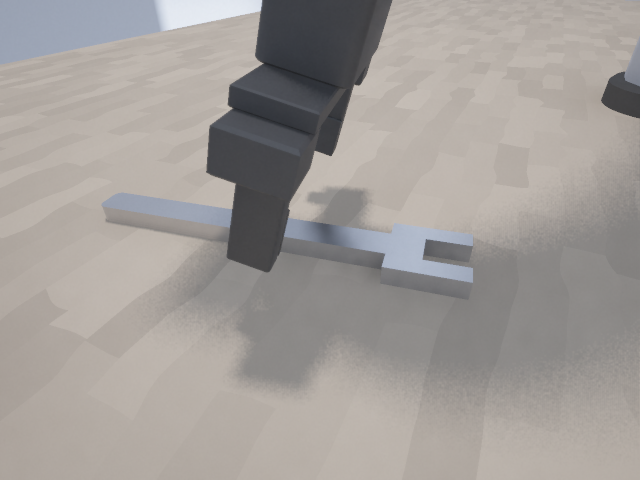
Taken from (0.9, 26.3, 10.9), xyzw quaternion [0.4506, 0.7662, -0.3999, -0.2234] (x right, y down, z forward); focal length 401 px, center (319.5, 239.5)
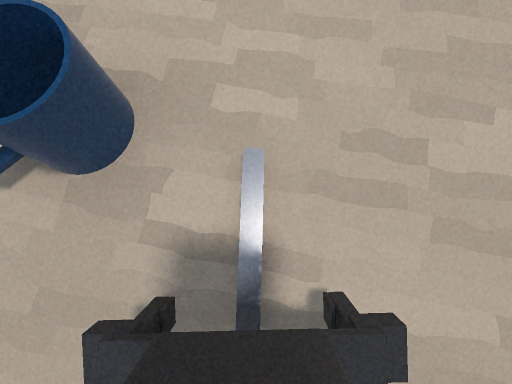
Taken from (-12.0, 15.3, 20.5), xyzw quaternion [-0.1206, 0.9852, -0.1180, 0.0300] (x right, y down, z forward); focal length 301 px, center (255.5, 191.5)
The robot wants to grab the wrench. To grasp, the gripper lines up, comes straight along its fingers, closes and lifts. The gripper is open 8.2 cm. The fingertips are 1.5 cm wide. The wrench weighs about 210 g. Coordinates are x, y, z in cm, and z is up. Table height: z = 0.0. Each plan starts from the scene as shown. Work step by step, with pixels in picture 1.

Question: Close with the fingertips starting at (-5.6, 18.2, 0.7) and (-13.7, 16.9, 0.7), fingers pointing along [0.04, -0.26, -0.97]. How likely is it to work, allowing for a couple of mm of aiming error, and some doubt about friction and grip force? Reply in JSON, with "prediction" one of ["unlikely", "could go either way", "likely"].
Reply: Open fingertips: (213, 321) and (304, 206)
Their height above the table: 0.7 cm
Way in: clear.
The fingers overlap it by 0.4 cm from their tips.
Width at the pads: 1.5 cm
Once gripped, the pads press on it head-on.
Weight: about 210 g
Center of mass: (286, 234)
The pads can hold that.
Answer: {"prediction": "likely"}

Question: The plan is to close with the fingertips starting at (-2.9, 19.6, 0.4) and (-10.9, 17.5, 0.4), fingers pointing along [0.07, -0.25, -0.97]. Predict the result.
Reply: Open fingertips: (190, 405) and (282, 243)
Their height above the table: 0.4 cm
Way in: a finger hits the wrench at (300, 237).
Answer: A finger hits the wrench on the way in.

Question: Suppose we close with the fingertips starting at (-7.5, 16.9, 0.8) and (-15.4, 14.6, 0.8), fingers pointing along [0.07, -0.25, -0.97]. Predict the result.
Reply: Open fingertips: (221, 275) and (285, 180)
Their height above the table: 0.8 cm
Way in: clear.
The fingers overlap it by 0.3 cm from their tips.
Width at the pads: 1.4 cm
Once gripped, the pads press on it about 10° from head-on.
Weight: about 210 g
Center of mass: (286, 234)
The pads can hold that.
Answer: It's held firmly, and lifts cleanly.

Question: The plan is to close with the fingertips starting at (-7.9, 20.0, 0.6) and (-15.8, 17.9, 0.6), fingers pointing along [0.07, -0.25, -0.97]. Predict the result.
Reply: Open fingertips: (294, 298) and (341, 192)
Their height above the table: 0.6 cm
Way in: clear.
The fingers overlap it by 0.5 cm from their tips.
Width at the pads: 1.4 cm
Once gripped, the pads press on it head-on.
Weight: about 210 g
Center of mass: (286, 234)
The pads can hold that.
Answer: It's held firmly, and lifts cleanly.
